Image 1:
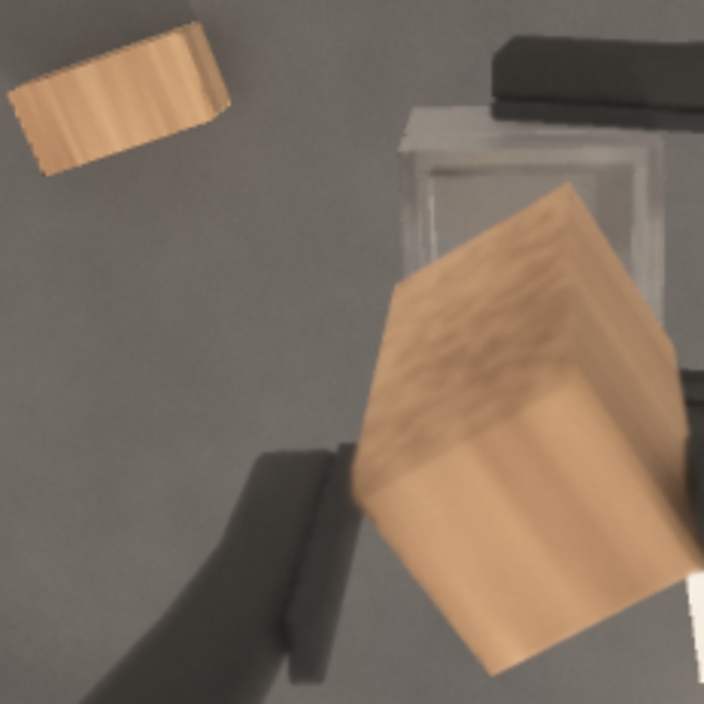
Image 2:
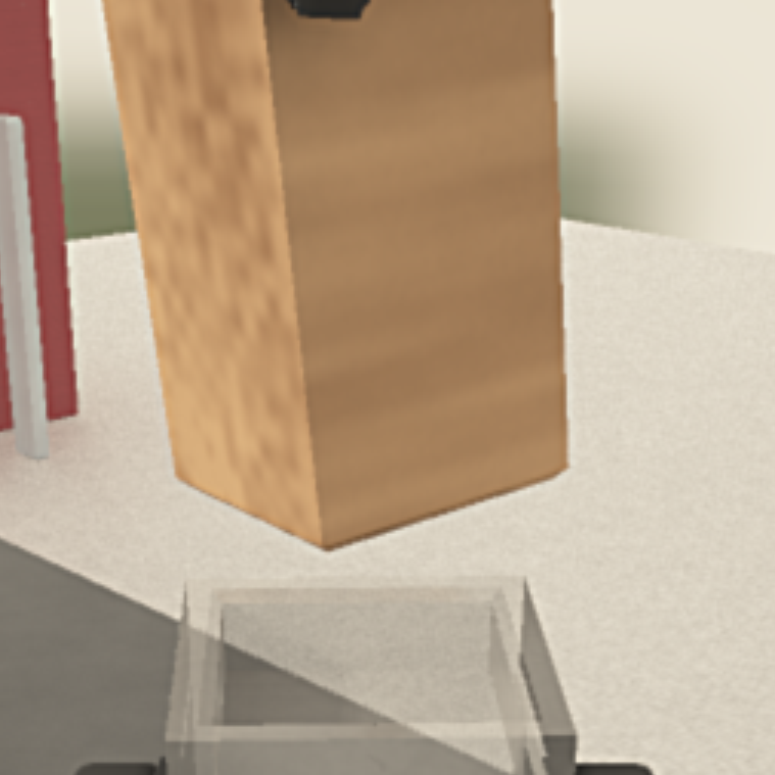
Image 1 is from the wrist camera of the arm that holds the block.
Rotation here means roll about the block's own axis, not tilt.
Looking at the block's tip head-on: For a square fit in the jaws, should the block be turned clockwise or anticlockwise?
Anticlockwise
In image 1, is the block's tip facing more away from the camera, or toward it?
Away
